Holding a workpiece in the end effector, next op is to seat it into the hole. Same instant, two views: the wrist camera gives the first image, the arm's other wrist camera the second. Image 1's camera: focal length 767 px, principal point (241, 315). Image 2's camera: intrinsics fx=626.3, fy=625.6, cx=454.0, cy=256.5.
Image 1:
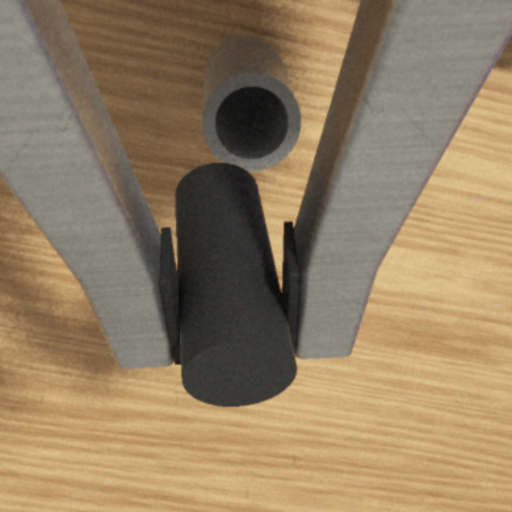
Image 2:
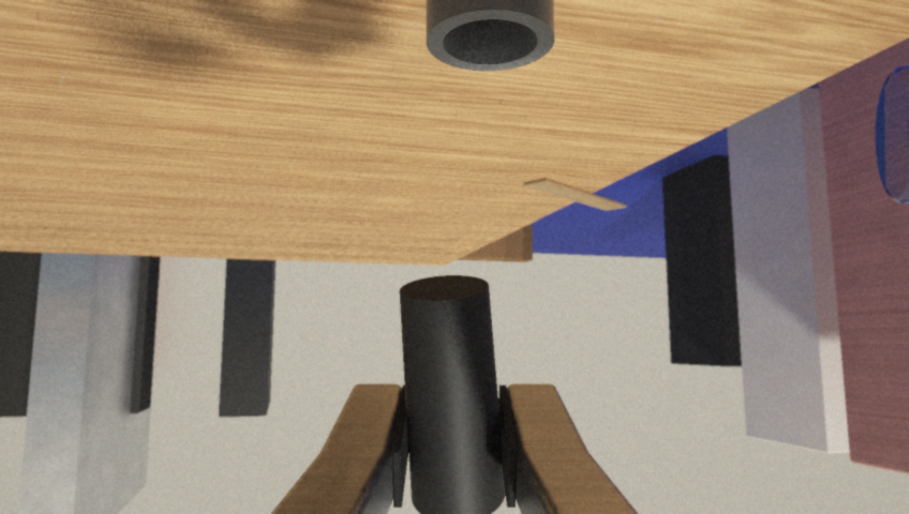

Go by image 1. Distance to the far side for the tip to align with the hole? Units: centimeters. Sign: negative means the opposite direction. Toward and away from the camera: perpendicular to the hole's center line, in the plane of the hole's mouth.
0.0

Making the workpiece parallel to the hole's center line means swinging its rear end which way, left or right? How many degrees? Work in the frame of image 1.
Left, 3°

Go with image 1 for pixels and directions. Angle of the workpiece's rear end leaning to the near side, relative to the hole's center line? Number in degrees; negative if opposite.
-21

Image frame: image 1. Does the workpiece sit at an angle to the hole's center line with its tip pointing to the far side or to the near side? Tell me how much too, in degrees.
Near side, 21°

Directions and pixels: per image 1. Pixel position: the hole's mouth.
(251, 123)

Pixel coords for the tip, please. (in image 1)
(216, 195)

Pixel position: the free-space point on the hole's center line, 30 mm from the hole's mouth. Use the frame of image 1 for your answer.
(257, 165)

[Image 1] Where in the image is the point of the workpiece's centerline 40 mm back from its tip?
(239, 371)

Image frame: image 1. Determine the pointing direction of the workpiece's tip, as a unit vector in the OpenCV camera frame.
[-0.11, -0.77, 0.62]

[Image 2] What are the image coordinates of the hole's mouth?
(490, 43)

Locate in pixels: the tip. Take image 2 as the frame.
(444, 287)

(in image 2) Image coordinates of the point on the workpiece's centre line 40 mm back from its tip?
(458, 489)

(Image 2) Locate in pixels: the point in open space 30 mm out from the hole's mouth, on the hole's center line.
(491, 202)

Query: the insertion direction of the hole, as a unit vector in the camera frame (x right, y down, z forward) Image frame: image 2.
[0.00, -0.99, 0.14]

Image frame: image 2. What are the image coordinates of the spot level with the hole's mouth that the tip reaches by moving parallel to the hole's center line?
(444, 44)

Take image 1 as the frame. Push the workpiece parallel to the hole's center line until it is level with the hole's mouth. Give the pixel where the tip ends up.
(216, 126)
